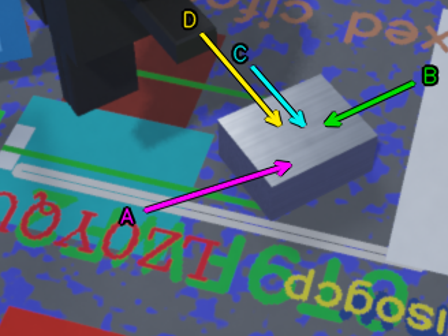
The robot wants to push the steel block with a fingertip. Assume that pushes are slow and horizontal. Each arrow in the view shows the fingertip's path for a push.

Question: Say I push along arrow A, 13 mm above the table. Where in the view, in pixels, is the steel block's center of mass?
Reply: [296, 145]

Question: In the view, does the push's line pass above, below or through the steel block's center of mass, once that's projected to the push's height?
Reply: Below it

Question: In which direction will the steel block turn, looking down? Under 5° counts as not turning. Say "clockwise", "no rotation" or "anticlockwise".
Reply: anticlockwise
